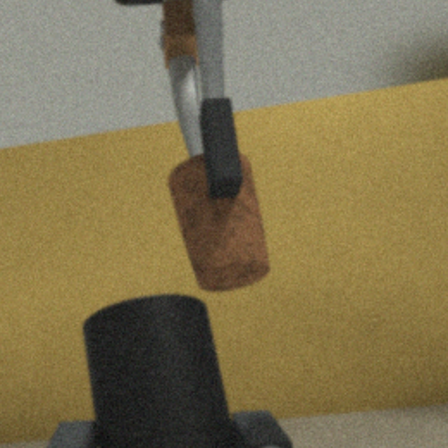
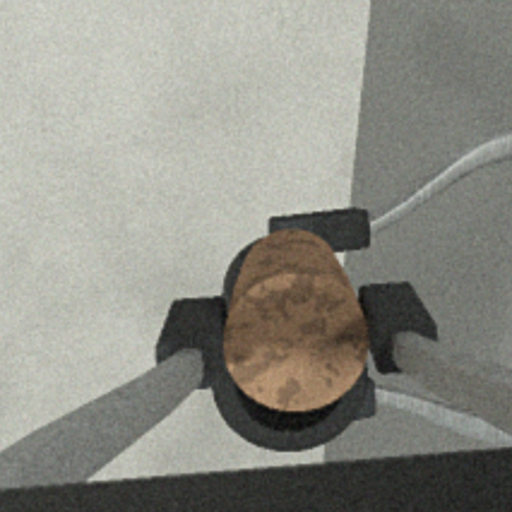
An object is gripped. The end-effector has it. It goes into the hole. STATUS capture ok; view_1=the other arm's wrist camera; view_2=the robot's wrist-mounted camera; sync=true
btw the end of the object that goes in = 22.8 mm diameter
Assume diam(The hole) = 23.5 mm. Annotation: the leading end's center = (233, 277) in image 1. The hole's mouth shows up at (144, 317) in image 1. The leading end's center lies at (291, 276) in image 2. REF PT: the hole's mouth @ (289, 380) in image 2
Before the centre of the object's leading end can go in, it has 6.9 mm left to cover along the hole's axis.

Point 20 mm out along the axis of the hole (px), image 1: (132, 250)
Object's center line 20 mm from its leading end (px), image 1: (218, 212)
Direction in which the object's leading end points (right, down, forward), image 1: [0.17, 0.92, -0.36]
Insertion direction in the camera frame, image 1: [0.16, 0.92, -0.36]
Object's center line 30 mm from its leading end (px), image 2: (295, 337)
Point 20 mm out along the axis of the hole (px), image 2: (293, 427)
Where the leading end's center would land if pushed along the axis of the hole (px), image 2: (290, 265)
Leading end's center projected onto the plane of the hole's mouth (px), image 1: (239, 300)
